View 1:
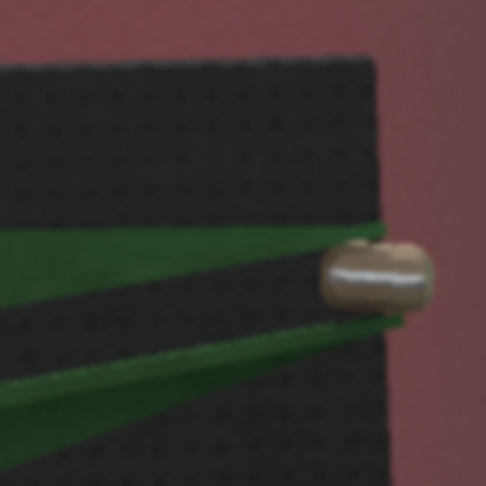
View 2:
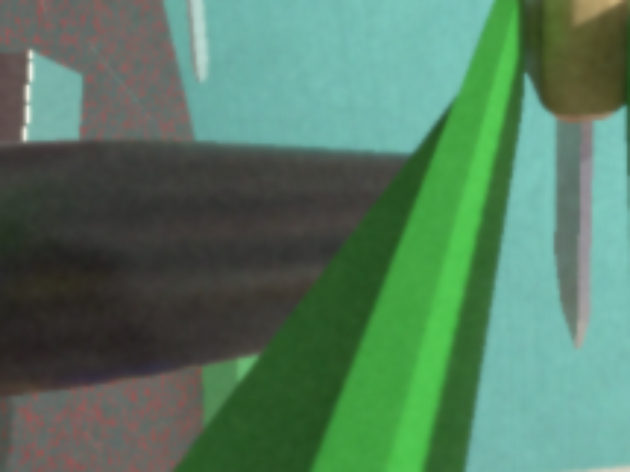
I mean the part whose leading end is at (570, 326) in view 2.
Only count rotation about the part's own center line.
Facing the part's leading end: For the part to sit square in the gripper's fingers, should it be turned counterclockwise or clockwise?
counterclockwise
